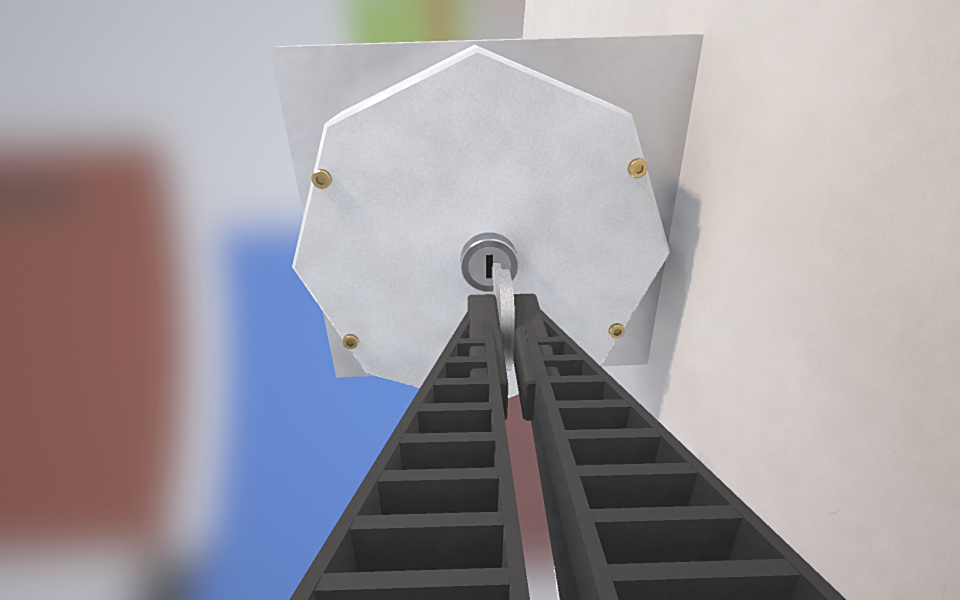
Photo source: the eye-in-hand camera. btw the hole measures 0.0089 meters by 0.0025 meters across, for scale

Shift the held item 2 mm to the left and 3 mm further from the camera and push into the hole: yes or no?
Yes. It's already straight, so go ahead.
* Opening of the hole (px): (489, 266)
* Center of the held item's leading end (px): (495, 271)
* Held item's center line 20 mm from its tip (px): (500, 300)
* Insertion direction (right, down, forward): [-0.03, -0.48, 0.88]
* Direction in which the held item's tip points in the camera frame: [-0.03, -0.47, 0.88]
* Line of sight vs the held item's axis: 25°
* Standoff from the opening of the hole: 12 mm
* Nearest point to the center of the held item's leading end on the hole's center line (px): (491, 281)
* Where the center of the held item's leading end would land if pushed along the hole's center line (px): (493, 257)
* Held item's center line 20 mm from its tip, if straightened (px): (500, 301)
